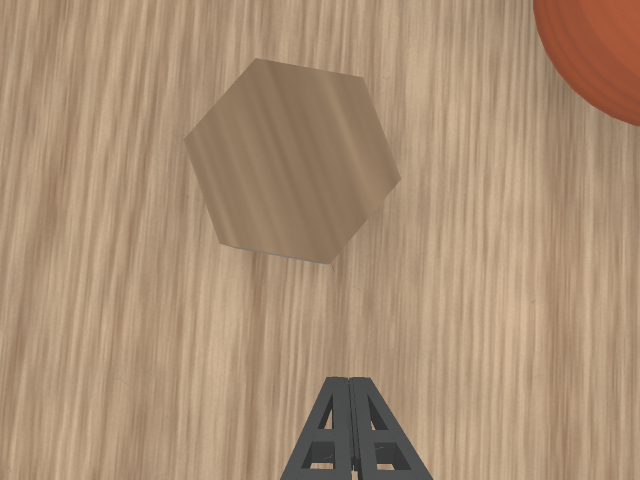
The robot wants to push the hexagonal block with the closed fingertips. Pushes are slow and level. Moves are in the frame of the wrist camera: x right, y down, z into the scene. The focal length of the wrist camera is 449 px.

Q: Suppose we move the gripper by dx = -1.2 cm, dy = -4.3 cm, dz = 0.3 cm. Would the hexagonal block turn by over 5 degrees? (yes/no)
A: no
